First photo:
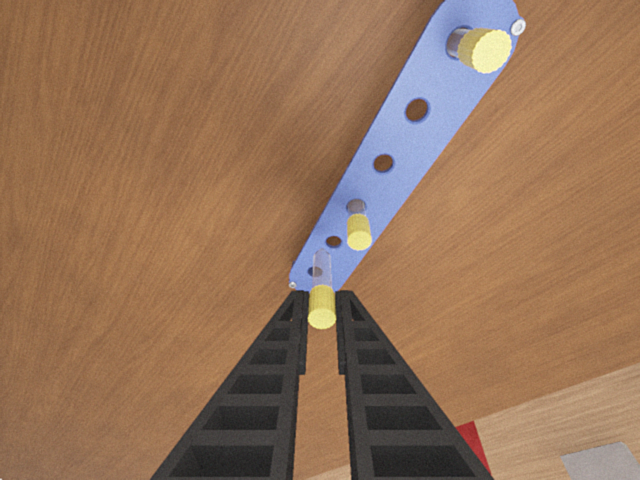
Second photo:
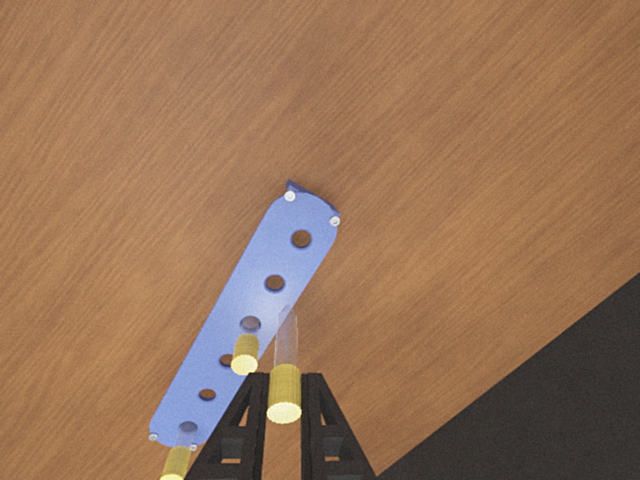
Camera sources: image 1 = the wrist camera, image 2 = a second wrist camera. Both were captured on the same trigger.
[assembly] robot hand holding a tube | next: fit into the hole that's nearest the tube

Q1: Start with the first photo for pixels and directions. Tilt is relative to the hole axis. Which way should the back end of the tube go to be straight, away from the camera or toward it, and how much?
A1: Away from the camera, 8 degrees.
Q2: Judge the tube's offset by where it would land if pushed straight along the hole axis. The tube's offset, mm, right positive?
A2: -6.4 mm
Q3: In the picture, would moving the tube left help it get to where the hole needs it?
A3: No
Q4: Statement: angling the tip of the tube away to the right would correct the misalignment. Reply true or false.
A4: true
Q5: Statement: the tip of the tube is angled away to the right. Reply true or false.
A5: false
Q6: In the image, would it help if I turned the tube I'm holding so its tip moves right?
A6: Yes
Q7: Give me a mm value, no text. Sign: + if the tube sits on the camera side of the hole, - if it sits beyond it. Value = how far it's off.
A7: 5.0
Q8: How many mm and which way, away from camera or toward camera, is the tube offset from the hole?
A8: 5.0 mm toward the camera.
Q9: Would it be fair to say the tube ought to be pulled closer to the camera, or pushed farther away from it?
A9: pushed
